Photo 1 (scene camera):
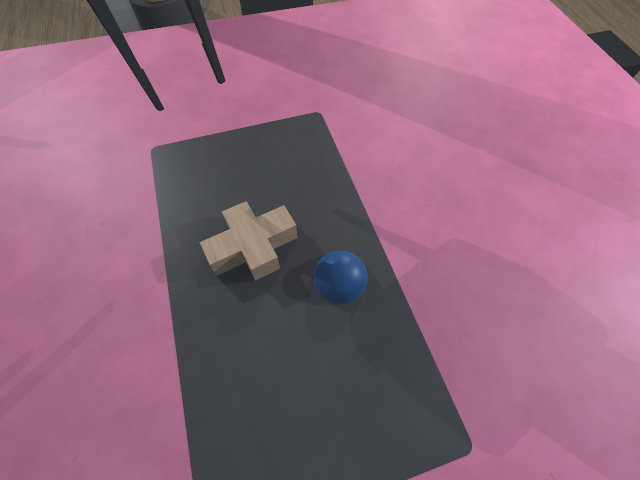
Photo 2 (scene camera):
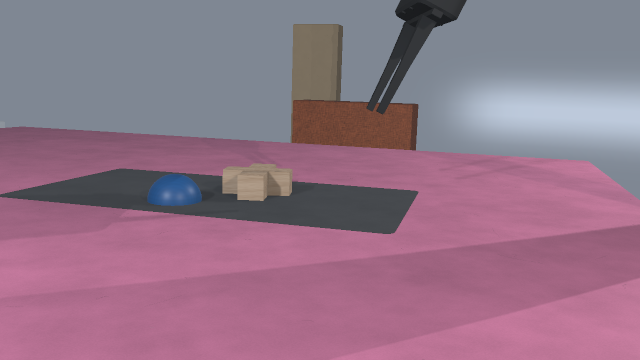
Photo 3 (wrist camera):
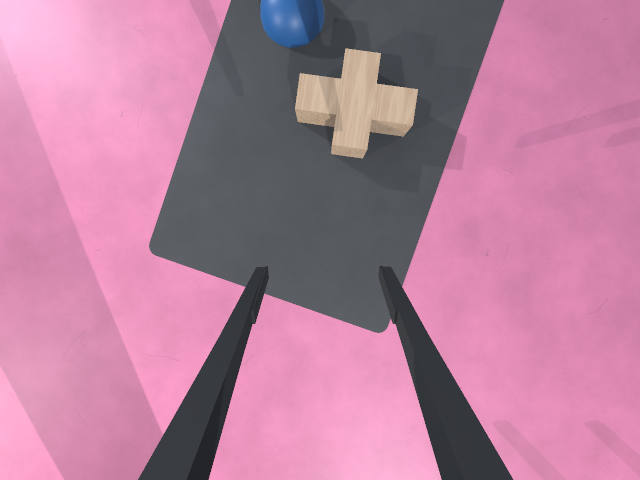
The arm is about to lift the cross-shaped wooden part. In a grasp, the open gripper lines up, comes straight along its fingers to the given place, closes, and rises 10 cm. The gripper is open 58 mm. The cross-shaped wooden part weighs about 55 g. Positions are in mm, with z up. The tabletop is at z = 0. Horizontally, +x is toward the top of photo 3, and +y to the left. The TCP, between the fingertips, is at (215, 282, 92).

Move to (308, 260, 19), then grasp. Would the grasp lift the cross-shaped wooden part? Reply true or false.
true
